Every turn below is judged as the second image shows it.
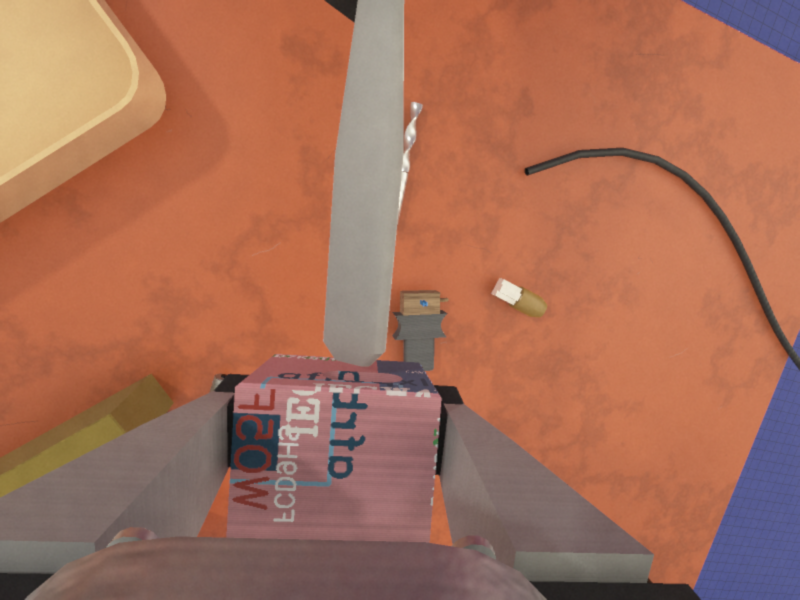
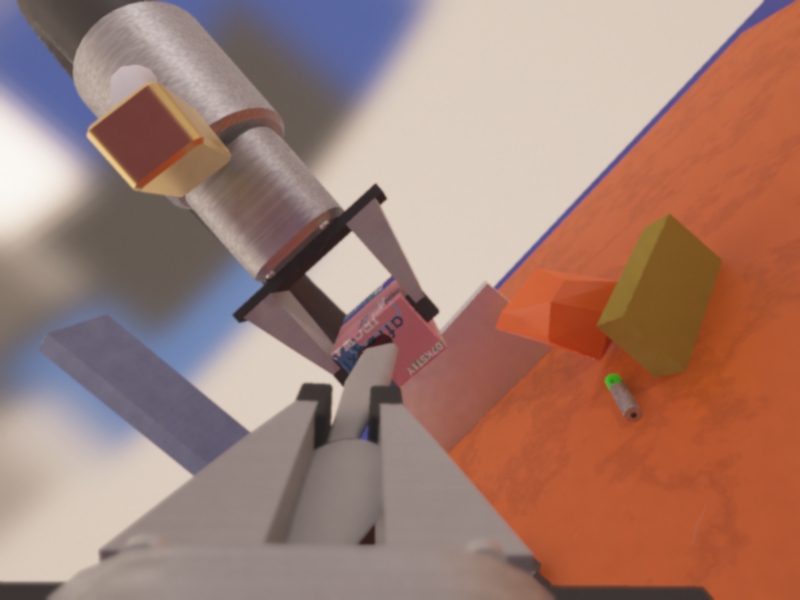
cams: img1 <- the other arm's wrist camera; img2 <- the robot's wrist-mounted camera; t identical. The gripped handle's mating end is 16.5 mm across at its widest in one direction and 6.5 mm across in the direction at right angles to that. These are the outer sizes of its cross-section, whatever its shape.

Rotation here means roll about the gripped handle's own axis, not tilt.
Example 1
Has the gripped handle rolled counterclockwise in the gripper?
Yes
